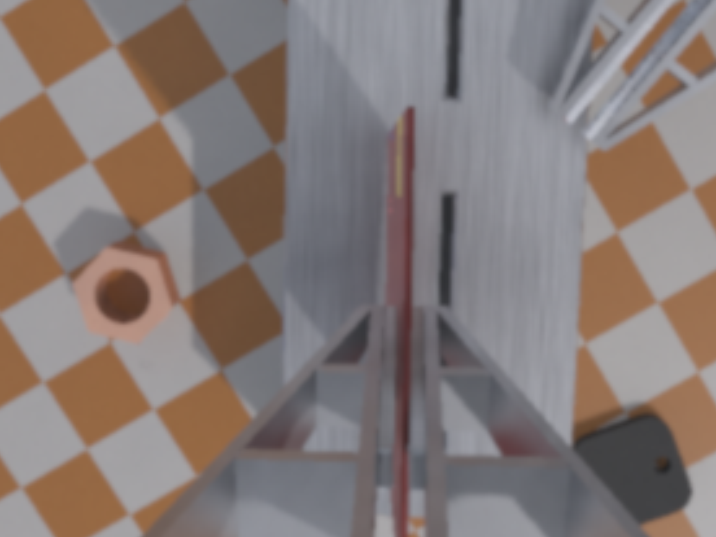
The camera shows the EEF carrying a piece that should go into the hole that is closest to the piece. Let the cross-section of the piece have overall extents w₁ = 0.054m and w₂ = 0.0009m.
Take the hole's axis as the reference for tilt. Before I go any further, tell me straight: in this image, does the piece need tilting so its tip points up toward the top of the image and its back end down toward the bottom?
Yes
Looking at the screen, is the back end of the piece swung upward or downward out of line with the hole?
upward
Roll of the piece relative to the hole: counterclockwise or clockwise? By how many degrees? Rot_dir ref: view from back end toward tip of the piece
0.7° counterclockwise
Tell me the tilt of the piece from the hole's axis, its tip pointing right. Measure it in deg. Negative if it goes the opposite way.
-1.4
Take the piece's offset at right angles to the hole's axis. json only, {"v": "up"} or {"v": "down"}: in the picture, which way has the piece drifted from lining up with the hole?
{"v": "up"}
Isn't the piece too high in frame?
Yes
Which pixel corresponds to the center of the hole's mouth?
(443,338)
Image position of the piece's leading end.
(388,278)
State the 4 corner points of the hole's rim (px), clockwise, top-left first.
(441,193), (454,193), (444,477), (432,477)
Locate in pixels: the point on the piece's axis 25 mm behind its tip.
(392,293)
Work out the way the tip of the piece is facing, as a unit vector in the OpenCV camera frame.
[0.01, -0.06, 1.00]
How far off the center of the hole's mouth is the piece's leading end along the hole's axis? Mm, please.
Hard to tell when looking along the axis: roughly 0 to 6 mm. A side view would settle it.
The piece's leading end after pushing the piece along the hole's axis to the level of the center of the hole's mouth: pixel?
(388,275)
